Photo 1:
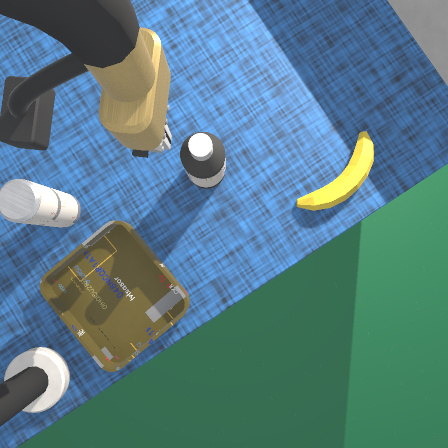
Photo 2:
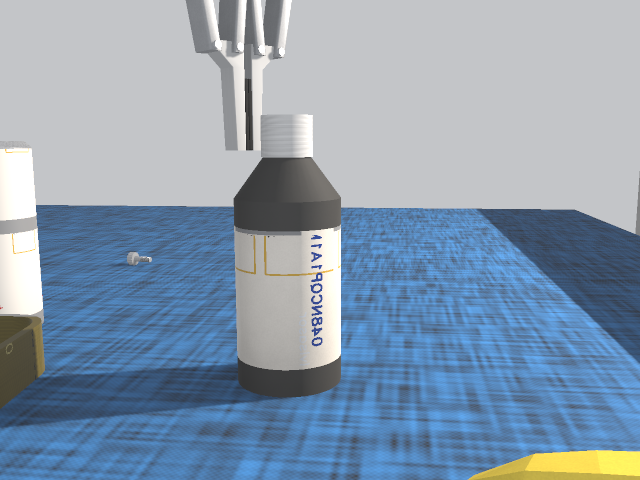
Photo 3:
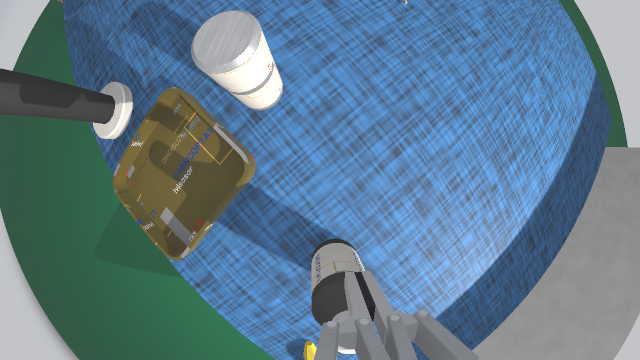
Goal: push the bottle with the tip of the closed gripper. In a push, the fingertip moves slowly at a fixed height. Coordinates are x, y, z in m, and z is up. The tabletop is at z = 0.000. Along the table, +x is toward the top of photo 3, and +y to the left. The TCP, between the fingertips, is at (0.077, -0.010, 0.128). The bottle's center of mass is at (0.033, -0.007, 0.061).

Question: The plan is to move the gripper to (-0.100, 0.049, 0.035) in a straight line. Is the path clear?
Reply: No.
